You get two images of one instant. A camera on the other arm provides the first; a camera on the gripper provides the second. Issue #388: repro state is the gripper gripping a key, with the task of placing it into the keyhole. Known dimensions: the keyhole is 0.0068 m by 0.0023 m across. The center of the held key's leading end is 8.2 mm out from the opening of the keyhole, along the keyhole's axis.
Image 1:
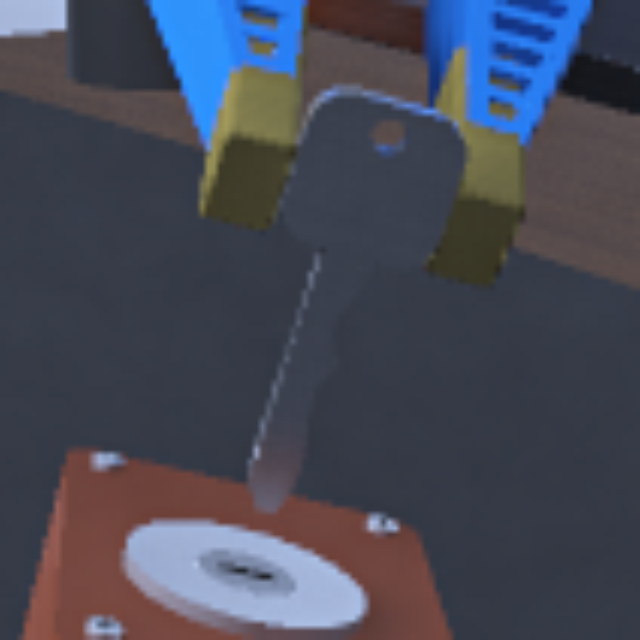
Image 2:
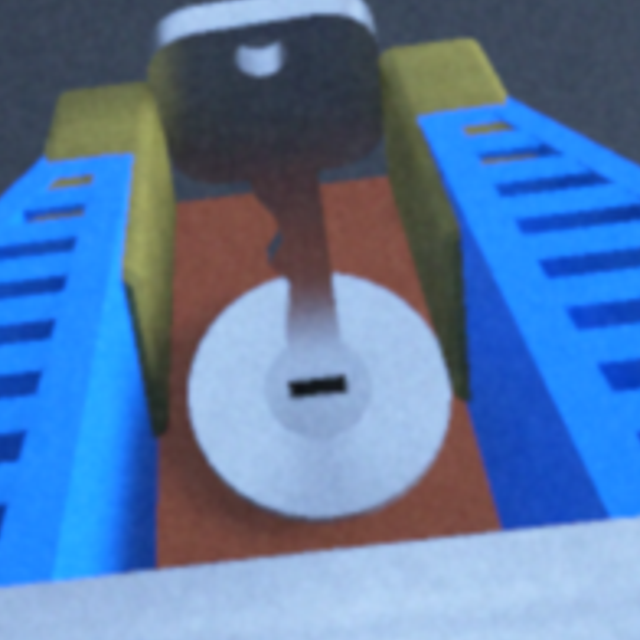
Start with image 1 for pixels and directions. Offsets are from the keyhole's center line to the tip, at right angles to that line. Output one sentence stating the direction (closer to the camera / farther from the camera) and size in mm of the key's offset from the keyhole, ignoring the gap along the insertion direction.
The key is 1.0 mm farther from the camera.
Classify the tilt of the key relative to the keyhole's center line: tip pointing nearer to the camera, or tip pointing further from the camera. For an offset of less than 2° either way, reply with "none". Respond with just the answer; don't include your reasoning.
Further
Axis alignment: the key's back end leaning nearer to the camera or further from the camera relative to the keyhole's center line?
Nearer
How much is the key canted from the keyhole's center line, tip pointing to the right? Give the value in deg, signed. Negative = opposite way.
-2
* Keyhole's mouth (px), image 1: [246, 572]
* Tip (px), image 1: [264, 507]
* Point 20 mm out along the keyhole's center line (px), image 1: [290, 418]
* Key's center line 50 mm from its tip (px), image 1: [394, 117]
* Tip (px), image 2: [314, 362]
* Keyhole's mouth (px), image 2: [317, 386]
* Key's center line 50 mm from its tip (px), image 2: [256, 26]
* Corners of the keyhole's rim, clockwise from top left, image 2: [287, 381], [345, 374], [348, 392], [289, 399]
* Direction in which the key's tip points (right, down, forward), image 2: [0.16, 0.67, 0.72]
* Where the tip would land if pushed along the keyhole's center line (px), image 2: [318, 395]
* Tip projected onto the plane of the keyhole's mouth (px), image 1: [247, 569]
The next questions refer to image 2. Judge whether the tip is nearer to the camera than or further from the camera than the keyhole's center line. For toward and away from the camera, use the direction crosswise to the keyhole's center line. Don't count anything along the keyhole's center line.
Nearer
